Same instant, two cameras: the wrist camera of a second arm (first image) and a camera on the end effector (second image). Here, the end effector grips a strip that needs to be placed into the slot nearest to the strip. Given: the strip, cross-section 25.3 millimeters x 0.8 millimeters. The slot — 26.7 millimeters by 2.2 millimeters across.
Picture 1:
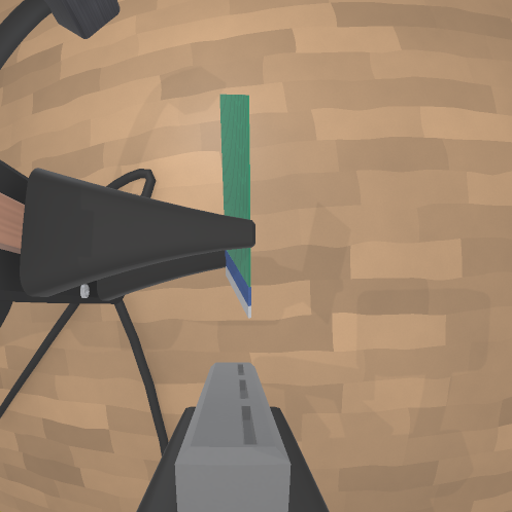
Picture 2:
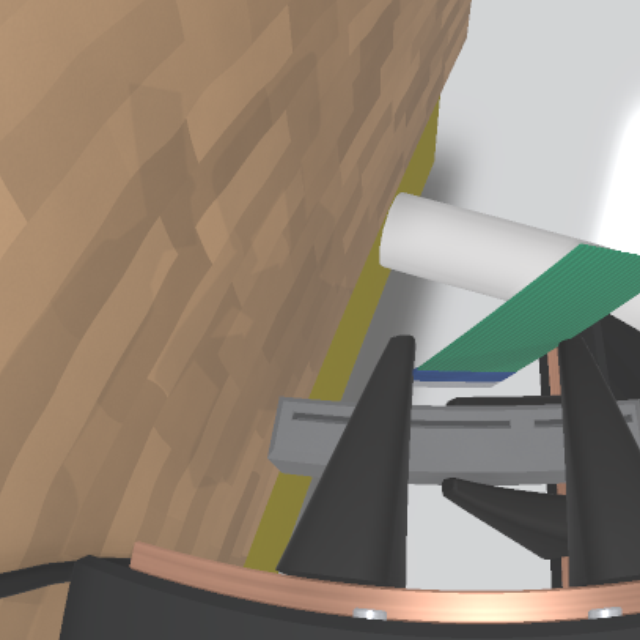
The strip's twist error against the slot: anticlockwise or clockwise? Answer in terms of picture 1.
The twist error is anticlockwise.
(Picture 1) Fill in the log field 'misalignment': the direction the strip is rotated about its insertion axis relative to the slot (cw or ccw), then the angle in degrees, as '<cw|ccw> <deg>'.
ccw 15
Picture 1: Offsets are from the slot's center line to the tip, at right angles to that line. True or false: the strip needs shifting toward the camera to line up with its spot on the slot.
True
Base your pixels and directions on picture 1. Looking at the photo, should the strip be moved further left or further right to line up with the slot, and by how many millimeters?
Further right, 1.9 mm
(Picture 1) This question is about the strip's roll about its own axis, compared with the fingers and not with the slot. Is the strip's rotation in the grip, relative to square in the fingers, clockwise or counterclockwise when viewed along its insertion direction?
Counterclockwise
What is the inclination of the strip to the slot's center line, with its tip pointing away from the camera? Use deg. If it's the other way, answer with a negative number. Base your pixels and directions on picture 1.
34
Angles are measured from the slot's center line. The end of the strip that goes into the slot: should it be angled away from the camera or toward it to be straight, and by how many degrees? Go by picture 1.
Toward the camera, 34°
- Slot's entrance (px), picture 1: [243, 387]
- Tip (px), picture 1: [237, 294]
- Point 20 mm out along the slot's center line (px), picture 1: [243, 322]
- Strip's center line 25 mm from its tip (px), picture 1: [235, 217]
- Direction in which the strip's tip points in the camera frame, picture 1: [0.03, 0.85, 0.52]
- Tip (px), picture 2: [445, 385]
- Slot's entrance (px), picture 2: [459, 424]
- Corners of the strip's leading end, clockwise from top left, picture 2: [396, 383], [489, 384], [490, 387], [396, 386]
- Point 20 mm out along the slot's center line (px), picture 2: [456, 393]
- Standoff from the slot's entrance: 28.3 mm
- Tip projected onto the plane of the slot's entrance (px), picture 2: [452, 430]
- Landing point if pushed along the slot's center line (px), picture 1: [237, 386]
